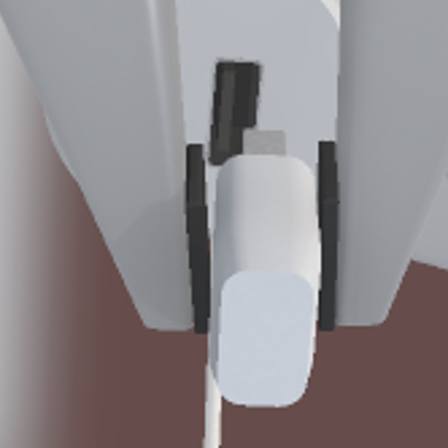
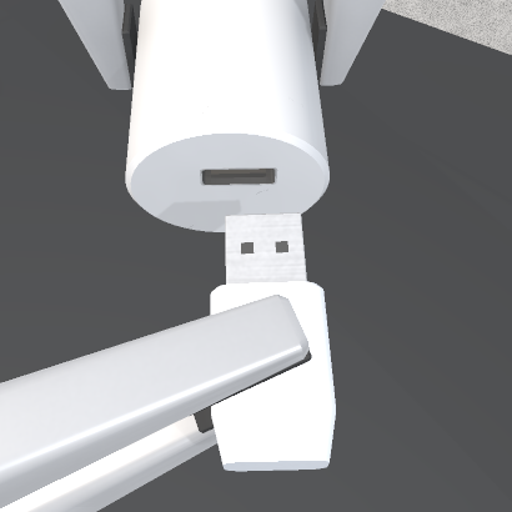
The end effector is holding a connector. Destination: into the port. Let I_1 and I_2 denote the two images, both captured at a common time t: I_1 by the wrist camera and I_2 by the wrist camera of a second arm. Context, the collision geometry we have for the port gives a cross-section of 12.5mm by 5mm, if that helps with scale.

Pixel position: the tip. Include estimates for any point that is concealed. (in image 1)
(261, 180)
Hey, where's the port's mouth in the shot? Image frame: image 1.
(234, 114)
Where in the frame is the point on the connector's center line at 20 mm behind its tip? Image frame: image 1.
(263, 264)
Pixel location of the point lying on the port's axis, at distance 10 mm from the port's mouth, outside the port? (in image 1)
(237, 149)
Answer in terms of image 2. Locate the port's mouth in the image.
(238, 176)
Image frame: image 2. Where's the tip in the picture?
(262, 219)
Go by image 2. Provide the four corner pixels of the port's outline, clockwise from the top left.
(201, 169), (275, 168), (274, 183), (202, 185)
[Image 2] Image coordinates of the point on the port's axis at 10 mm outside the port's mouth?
(240, 229)
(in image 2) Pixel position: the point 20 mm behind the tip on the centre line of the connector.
(269, 349)
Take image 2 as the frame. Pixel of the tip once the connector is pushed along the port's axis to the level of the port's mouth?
(259, 167)
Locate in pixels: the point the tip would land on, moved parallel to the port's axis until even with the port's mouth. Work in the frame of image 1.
(257, 146)
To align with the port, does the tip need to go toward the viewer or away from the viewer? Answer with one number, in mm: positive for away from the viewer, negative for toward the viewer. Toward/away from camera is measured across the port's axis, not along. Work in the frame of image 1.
-4.1
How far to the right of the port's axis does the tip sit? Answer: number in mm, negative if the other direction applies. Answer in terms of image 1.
2.2
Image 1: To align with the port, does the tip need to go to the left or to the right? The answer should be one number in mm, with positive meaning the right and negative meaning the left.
-2.2
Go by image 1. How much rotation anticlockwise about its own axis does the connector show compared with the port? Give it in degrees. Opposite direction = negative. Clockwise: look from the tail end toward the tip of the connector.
2
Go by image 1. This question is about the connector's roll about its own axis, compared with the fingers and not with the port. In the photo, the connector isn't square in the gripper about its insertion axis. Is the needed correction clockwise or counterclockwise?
Counterclockwise
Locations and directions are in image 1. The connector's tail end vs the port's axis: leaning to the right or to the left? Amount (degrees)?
left, 2 degrees
